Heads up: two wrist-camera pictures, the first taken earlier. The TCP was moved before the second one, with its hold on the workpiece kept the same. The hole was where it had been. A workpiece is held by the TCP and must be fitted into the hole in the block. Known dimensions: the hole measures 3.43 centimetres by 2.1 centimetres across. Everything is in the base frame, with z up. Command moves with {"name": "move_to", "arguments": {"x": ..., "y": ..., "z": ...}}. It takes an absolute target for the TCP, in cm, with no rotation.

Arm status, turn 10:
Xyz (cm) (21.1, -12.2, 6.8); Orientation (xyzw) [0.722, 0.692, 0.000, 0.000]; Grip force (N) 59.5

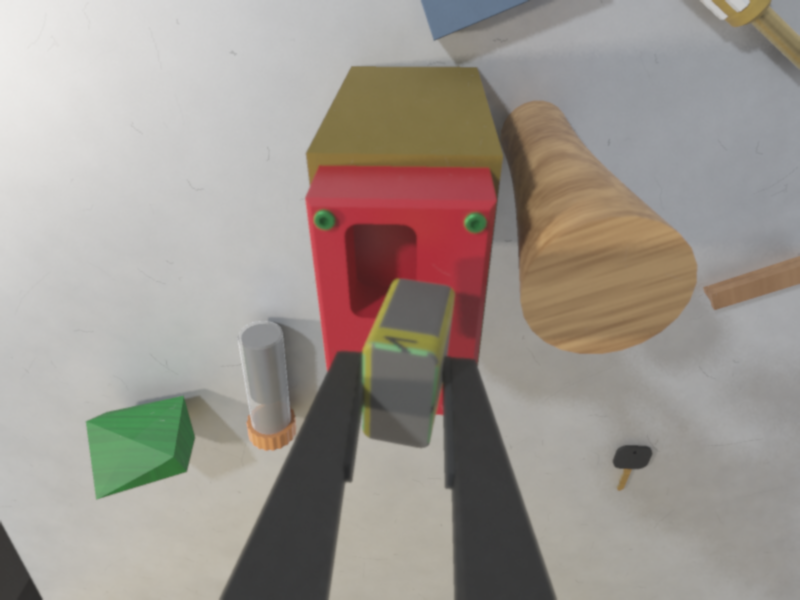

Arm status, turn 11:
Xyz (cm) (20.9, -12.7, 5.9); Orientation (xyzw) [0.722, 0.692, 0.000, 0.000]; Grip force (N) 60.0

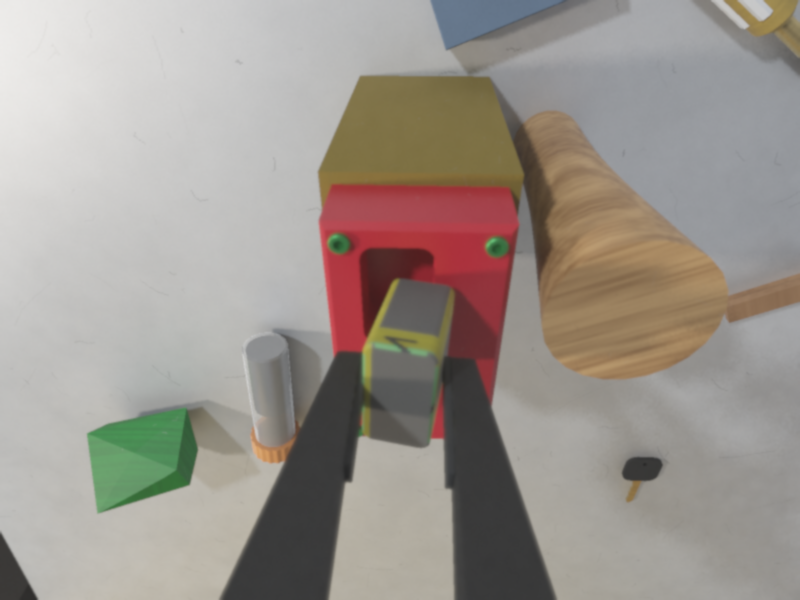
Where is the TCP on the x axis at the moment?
20.9
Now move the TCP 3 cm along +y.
{"name": "move_to", "arguments": {"x": 20.9, "y": -9.7, "z": 5.9}}
